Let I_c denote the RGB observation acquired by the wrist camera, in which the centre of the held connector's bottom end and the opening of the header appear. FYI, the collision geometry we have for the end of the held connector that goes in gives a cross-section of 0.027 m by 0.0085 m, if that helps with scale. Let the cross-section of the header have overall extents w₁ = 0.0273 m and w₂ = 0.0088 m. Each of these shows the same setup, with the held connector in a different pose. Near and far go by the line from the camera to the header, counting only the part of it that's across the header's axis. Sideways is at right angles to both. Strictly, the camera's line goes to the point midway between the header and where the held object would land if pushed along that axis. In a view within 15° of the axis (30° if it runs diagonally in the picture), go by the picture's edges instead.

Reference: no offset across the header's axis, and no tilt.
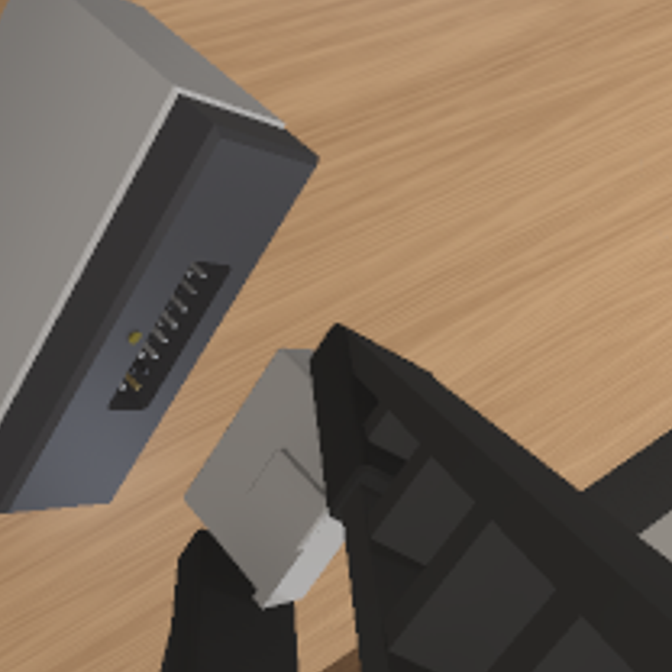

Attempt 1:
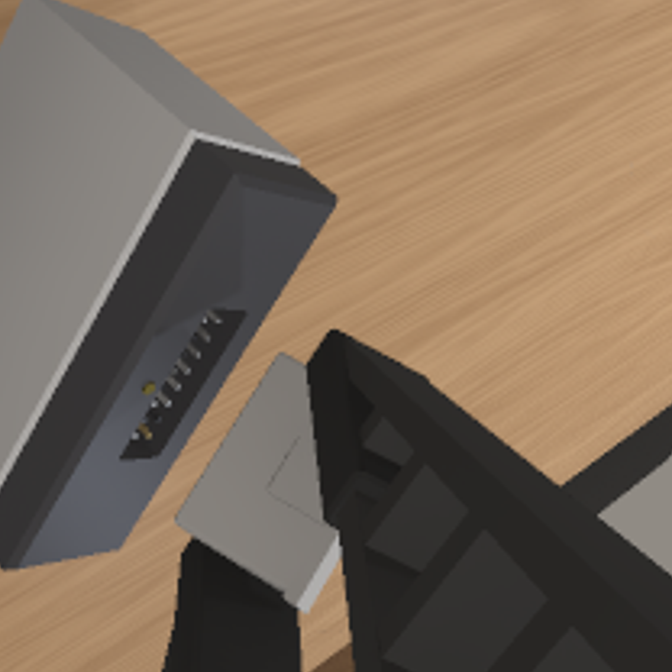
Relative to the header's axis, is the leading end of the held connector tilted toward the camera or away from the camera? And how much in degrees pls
toward, 7°
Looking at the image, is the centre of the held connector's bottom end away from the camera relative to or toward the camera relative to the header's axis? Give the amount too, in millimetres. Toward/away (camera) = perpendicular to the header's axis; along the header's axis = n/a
toward, 0.1 mm
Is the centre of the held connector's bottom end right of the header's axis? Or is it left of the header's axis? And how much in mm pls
left, 0.1 mm
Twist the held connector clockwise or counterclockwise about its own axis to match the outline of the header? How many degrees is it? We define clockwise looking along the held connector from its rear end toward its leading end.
counterclockwise, 30°
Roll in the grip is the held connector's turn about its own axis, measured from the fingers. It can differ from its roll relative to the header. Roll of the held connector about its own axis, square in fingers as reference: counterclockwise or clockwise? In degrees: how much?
clockwise, 31°

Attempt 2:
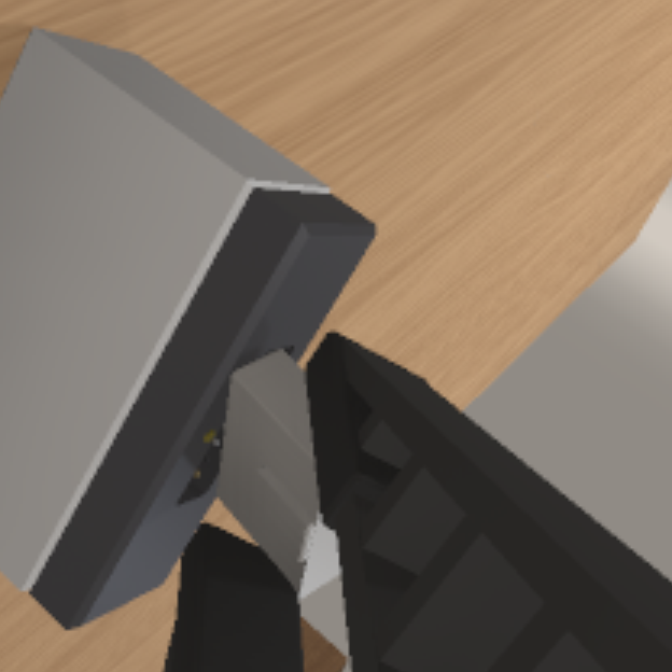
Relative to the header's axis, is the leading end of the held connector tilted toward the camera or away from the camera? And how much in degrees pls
away, 10°
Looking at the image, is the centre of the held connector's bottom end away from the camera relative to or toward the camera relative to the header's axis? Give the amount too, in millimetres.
toward, 2.3 mm
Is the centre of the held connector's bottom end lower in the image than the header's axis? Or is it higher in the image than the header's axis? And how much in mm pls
higher, 1.2 mm
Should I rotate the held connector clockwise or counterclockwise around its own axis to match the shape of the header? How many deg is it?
clockwise, 32°
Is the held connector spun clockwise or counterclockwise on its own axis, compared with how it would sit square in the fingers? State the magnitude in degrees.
counterclockwise, 32°

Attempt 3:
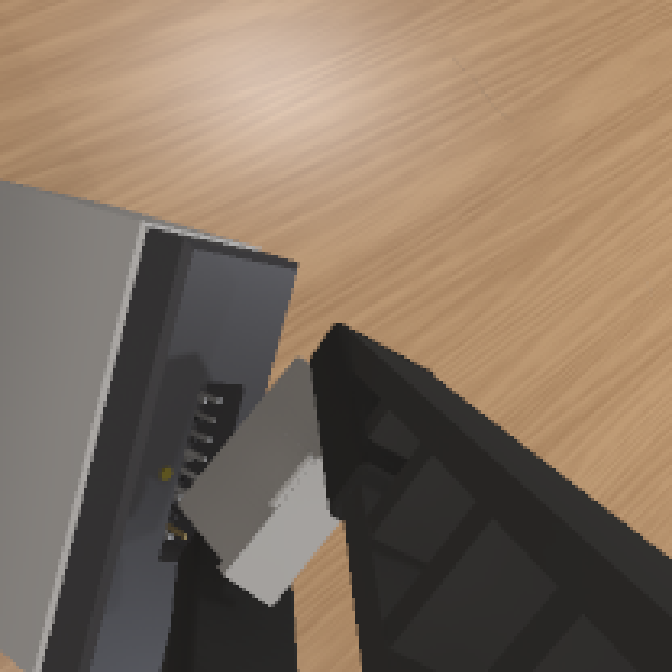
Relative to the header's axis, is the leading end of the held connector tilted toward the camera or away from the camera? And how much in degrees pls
away, 17°
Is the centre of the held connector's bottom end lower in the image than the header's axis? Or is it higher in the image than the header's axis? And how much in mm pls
higher, 7.2 mm
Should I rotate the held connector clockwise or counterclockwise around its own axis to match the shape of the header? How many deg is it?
counterclockwise, 25°
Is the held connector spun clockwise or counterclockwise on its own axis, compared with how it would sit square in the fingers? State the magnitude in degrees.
clockwise, 17°
